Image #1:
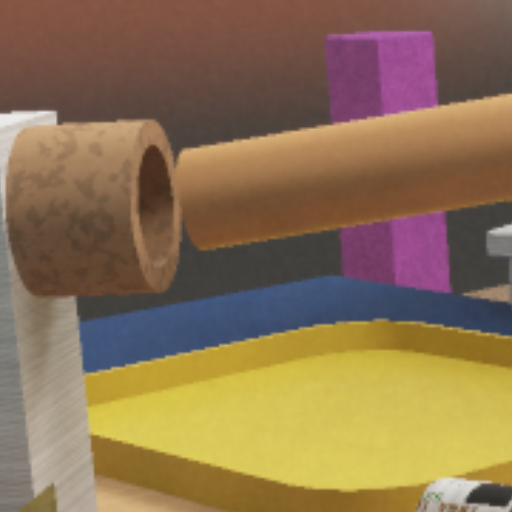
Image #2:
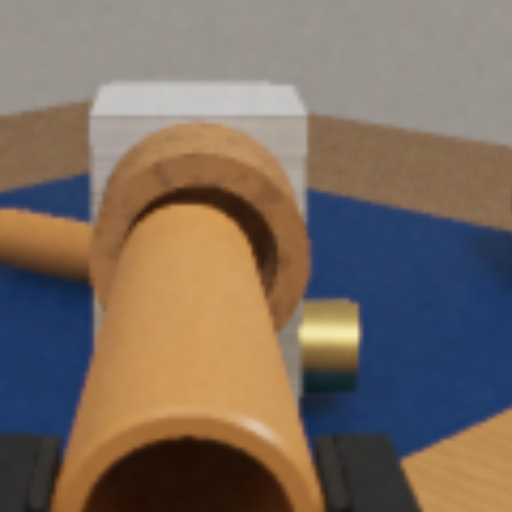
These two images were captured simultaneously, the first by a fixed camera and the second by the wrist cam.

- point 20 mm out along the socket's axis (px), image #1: [233, 202]
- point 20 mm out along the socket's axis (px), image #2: [200, 294]
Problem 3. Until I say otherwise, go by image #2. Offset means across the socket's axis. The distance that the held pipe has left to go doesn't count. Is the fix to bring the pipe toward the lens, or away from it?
Away from the lens, 1.5 mm.
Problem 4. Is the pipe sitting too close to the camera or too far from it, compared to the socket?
Too close
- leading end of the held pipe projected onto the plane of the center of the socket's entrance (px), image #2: [186, 254]
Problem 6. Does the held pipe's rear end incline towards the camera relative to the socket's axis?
yes
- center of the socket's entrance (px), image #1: [156, 206]
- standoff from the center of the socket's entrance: 10.5 mm
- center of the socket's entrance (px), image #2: [199, 261]
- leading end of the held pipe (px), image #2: [186, 270]
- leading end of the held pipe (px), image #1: [193, 200]
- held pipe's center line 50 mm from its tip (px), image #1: [387, 167]
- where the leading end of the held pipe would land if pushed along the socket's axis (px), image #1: [152, 202]
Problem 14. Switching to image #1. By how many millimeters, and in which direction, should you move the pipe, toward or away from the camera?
2.7 mm away from the camera
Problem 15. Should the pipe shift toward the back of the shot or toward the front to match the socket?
Toward the back
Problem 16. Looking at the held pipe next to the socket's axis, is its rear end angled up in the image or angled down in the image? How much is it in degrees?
up, 7°
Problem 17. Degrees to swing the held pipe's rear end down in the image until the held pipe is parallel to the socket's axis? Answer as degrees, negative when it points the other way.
7
